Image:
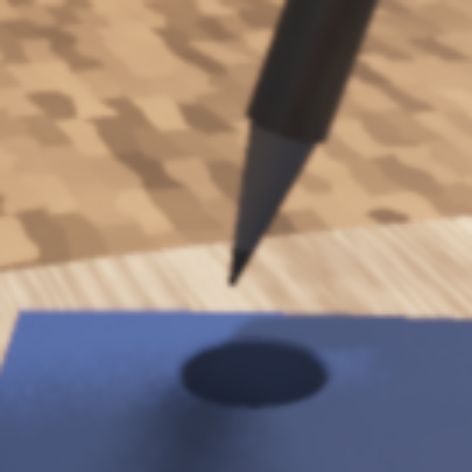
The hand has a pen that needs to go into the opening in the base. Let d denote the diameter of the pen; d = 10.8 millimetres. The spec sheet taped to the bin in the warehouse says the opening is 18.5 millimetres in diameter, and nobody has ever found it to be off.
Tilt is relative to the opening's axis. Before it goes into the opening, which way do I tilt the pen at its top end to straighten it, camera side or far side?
Camera side

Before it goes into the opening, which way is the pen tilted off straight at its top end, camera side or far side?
Far side

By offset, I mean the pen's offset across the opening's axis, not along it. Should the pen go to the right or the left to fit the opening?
It should go to the right.

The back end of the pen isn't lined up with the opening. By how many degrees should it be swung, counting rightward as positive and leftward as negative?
-16°

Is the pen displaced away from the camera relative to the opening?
Yes

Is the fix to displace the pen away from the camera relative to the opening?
No

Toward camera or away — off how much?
8.5 mm away from the camera.
